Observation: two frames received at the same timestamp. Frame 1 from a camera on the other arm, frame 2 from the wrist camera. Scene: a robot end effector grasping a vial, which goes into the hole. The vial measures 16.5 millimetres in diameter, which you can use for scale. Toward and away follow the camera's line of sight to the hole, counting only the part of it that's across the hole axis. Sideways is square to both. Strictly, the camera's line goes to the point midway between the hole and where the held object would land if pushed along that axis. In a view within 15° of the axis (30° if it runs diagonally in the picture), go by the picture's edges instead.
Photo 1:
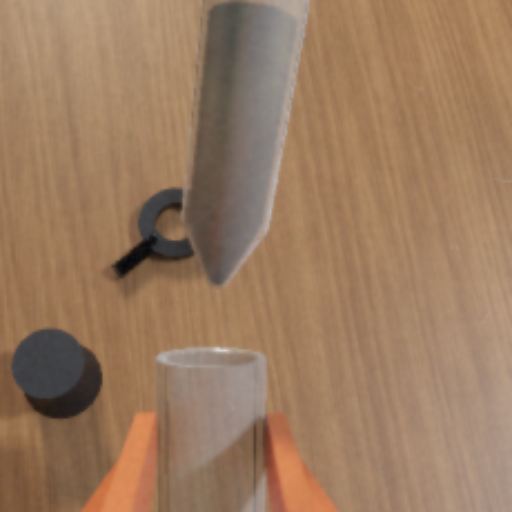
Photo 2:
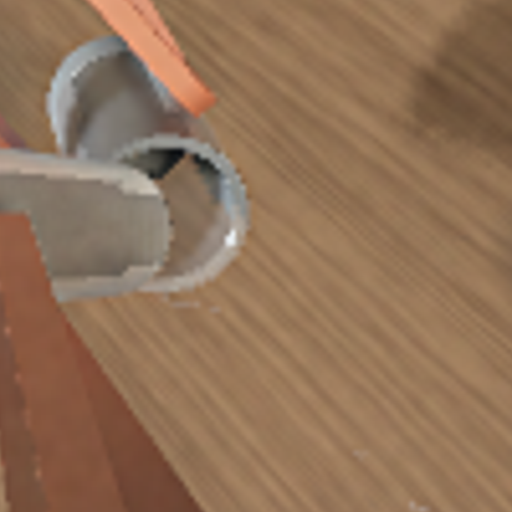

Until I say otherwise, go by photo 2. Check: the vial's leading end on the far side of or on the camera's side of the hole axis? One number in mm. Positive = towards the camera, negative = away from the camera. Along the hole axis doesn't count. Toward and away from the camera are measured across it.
+5.9
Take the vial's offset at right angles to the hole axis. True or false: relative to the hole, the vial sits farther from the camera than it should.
False
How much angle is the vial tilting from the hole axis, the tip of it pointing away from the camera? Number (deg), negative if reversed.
+29
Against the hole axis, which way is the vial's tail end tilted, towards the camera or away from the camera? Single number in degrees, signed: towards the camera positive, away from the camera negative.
+29
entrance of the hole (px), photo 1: [211, 357]
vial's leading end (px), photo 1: [216, 282]
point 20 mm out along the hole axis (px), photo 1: [210, 262]
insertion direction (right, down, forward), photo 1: [0.00, 0.99, 0.13]
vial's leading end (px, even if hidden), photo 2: [143, 229]
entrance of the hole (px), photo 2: [165, 215]
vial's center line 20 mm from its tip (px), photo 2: [90, 228]
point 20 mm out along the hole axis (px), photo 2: [188, 270]
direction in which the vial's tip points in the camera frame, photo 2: [0.44, 0.12, 0.89]
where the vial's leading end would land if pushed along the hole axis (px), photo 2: [127, 186]
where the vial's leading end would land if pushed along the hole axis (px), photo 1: [216, 362]
